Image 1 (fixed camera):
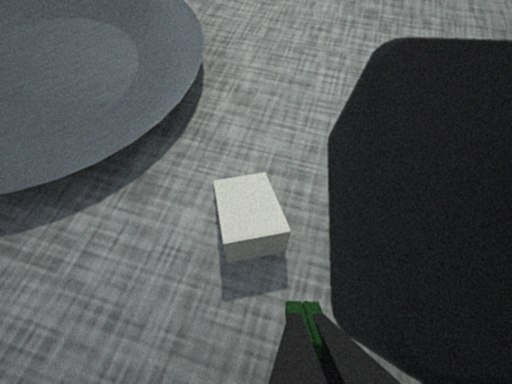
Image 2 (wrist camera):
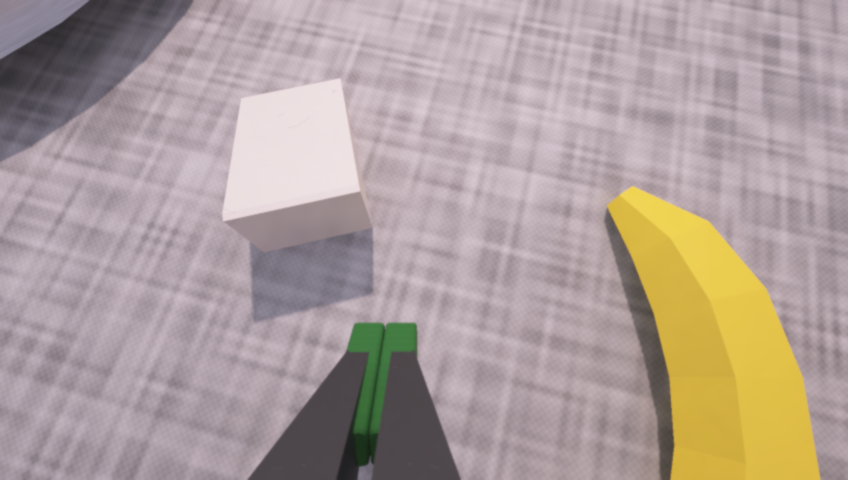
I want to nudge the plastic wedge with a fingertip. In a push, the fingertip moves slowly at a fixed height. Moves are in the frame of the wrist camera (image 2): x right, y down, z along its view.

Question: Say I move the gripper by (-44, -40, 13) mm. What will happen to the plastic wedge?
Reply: It slides, and turns clockwise by about 30° (seen from above).
